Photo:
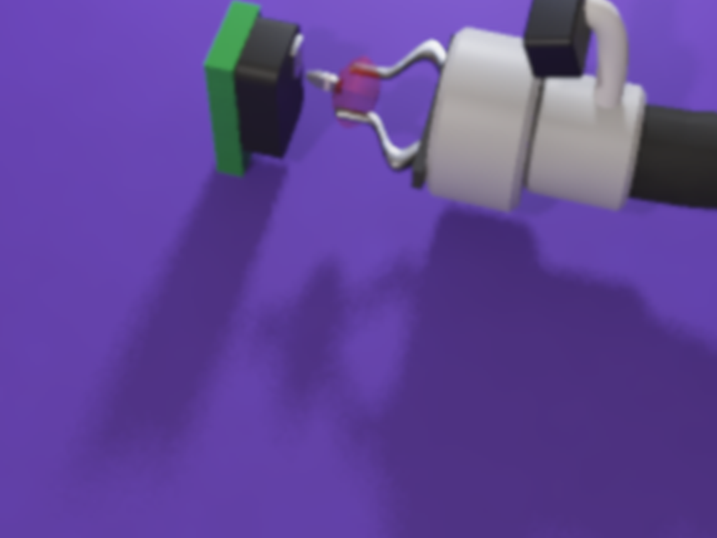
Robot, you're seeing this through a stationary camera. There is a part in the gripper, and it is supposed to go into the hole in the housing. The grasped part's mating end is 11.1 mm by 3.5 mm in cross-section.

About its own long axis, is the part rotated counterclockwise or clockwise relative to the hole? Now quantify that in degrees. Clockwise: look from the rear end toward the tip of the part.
Hard to tell from this view: somewhere between 16 deg clockwise and 37 deg counterclockwise. I'd look again from closer, or from another side.
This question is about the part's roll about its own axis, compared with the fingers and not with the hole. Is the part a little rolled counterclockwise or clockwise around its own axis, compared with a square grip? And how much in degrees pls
Hard to tell from this view: somewhere between 34 deg clockwise and 19 deg counterclockwise. I'd look again from closer, or from another side.
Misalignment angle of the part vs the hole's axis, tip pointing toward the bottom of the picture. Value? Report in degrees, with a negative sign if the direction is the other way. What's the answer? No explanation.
-7
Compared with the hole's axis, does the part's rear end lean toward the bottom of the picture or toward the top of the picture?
down
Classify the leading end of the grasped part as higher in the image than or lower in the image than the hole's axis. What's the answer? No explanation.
lower
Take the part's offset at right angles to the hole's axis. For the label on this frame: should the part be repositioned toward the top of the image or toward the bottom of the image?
Top
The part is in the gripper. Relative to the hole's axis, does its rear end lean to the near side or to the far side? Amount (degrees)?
Unclear from this view: probably between 14 deg to the near side and 14 deg to the far side. A closer look or another angle would help.
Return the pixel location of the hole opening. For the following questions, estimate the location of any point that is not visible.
(299, 58)
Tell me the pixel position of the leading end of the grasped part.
(306, 75)
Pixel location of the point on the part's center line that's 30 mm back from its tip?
(362, 94)
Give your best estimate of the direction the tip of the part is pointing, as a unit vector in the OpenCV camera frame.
[-0.94, -0.31, 0.12]
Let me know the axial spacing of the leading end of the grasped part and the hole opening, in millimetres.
5.2 mm
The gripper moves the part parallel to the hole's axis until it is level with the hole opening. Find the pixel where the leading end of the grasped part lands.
(296, 73)
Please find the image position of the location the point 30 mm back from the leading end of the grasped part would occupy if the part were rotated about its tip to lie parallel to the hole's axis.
(363, 87)
